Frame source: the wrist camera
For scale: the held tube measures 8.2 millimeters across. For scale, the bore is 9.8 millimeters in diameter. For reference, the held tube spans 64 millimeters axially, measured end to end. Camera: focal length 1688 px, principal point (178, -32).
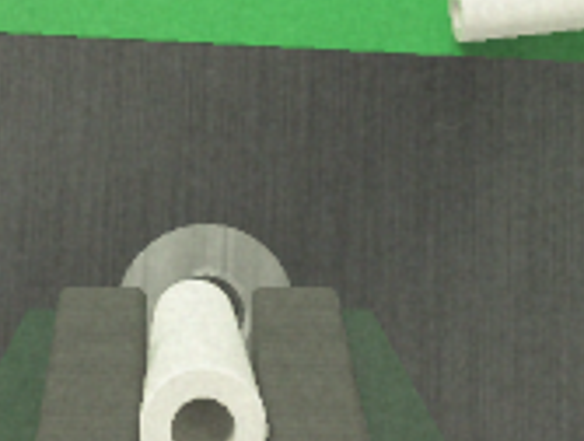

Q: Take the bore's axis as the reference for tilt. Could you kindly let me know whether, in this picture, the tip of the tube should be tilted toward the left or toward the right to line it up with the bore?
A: The tip should be tilted toward the left.

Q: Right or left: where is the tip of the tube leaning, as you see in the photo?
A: right

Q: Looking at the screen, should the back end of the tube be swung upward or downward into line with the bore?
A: upward

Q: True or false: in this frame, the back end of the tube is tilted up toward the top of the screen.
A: False

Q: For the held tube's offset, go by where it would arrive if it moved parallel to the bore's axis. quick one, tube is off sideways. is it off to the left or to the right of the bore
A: to the left

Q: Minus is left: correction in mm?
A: 4 mm
